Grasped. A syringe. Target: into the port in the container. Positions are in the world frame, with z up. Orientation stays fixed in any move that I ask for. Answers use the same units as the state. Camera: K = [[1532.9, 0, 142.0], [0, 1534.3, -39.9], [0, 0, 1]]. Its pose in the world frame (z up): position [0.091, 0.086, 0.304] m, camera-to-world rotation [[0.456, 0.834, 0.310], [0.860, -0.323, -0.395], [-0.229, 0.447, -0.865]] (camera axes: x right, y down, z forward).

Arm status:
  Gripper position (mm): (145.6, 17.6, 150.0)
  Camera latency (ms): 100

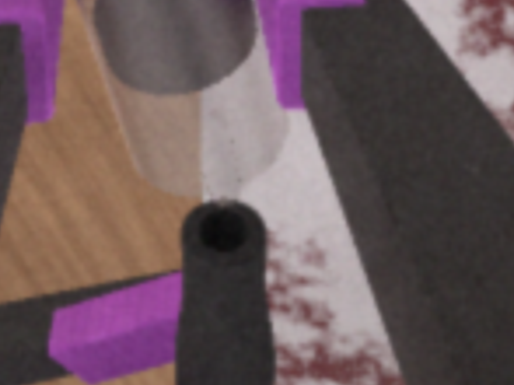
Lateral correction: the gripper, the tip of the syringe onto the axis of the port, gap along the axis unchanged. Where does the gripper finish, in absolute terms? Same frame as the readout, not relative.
(145.1, 17.2, 149.1)

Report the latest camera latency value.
100 ms
